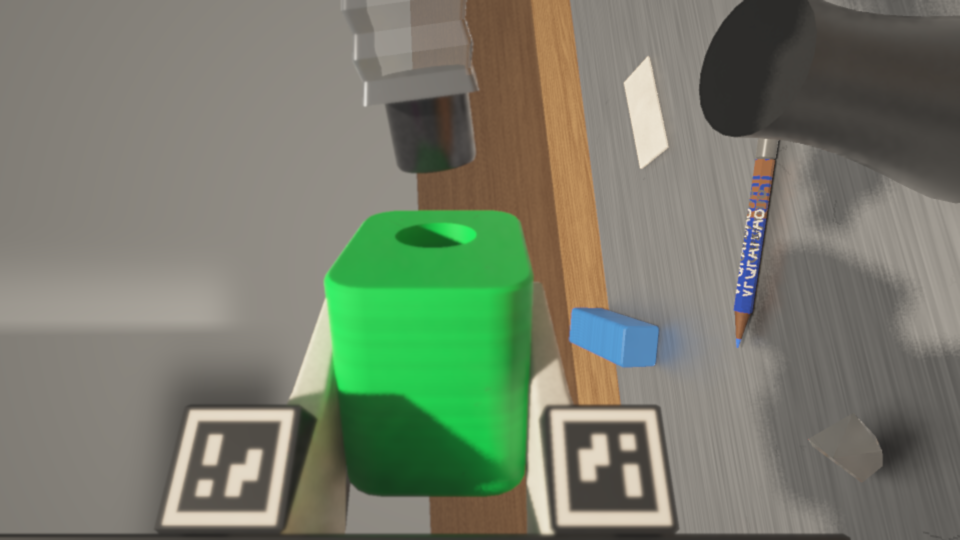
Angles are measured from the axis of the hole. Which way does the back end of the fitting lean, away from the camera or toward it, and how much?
Toward the camera, 4 degrees.

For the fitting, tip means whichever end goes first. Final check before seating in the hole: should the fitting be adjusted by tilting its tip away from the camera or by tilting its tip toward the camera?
It should be adjusted by tilting its tip 4° toward the camera.

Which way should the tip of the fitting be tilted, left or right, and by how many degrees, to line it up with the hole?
Left, 7 degrees

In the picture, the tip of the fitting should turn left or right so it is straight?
left

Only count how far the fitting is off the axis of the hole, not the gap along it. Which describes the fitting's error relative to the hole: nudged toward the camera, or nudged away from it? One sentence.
It's nudged away from the camera.

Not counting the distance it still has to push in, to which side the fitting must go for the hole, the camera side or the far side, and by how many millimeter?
To the camera side, 5.6 mm.

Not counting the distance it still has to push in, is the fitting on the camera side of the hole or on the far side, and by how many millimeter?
On the far side, 5.6 mm.

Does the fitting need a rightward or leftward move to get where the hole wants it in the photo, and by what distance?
Leftward, 0.7 mm

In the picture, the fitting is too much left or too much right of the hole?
Too much right
